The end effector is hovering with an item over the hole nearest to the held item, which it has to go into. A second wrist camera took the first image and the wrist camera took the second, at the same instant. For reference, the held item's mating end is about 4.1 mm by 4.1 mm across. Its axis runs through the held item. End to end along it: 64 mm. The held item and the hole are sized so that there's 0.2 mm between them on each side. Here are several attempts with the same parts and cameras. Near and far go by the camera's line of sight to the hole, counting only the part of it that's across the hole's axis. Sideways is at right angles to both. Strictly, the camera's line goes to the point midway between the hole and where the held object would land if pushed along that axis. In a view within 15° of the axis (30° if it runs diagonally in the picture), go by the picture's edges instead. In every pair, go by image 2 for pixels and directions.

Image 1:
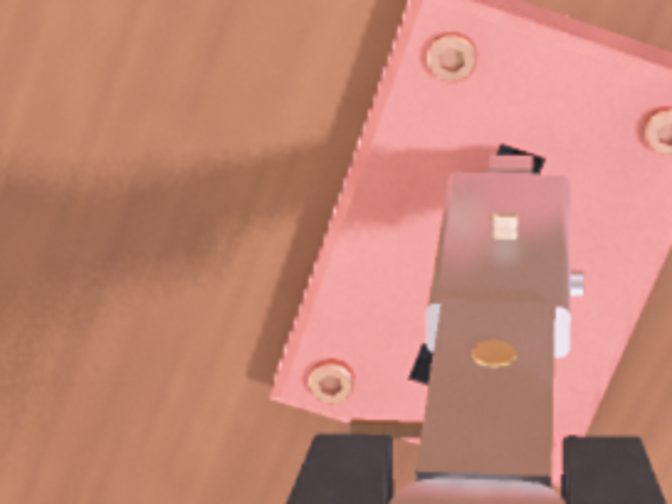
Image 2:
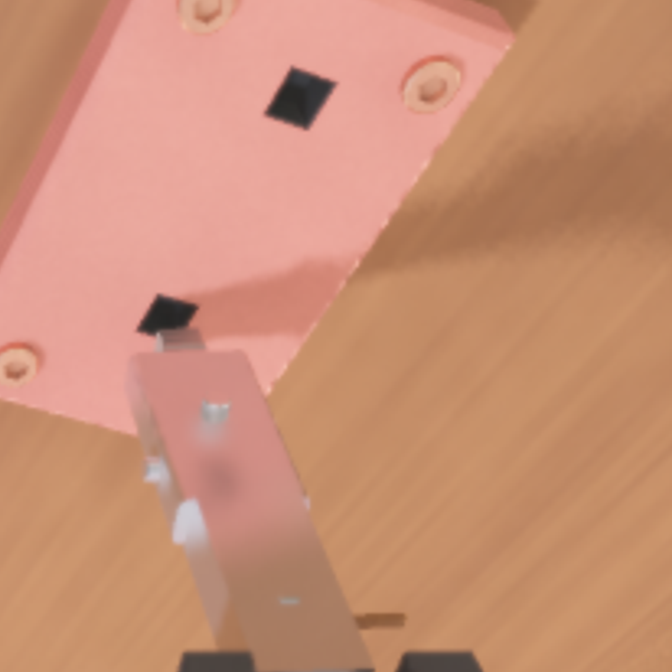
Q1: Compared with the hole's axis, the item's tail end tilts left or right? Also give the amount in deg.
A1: Right, 3°

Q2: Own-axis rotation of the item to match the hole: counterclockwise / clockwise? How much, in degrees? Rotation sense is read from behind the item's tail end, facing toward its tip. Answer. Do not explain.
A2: Clockwise, 19°

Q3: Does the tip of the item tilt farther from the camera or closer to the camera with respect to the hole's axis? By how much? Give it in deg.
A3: Farther, 2°

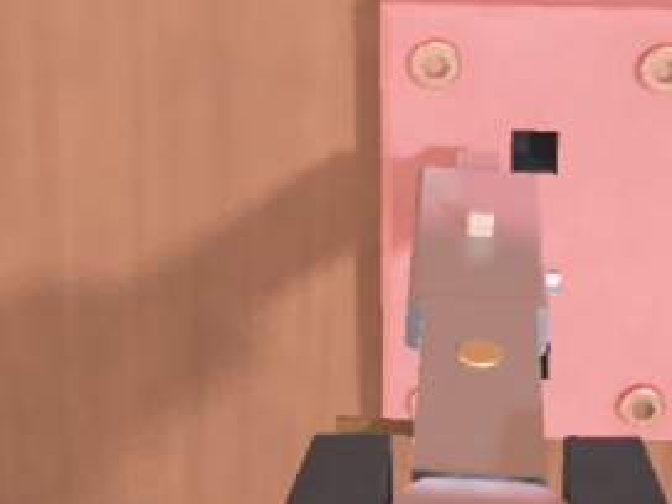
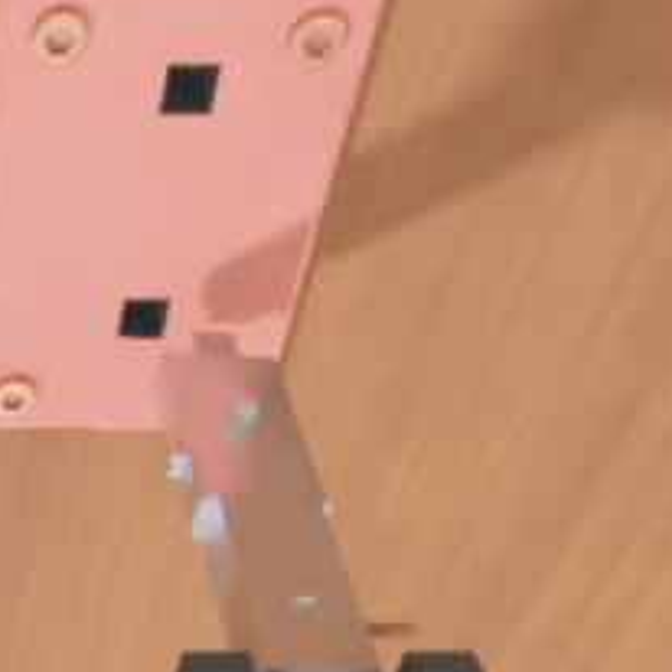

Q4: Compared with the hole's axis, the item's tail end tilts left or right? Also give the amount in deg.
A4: Right, 1°

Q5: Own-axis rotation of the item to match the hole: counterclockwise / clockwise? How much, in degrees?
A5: Counterclockwise, 3°

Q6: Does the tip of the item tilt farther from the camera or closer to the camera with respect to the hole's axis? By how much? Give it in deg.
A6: Farther, 3°

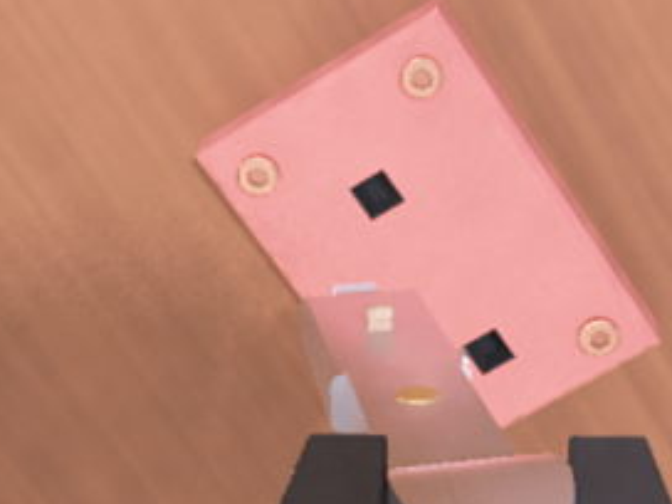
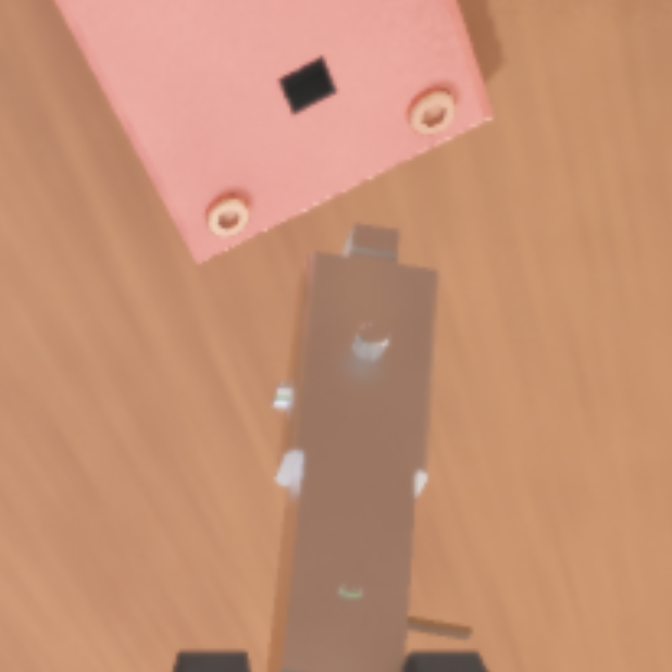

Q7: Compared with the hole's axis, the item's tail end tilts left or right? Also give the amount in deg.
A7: Left, 17°

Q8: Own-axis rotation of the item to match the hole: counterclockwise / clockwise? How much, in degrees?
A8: Counterclockwise, 33°

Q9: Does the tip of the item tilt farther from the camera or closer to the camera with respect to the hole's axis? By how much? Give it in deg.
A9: Closer, 2°
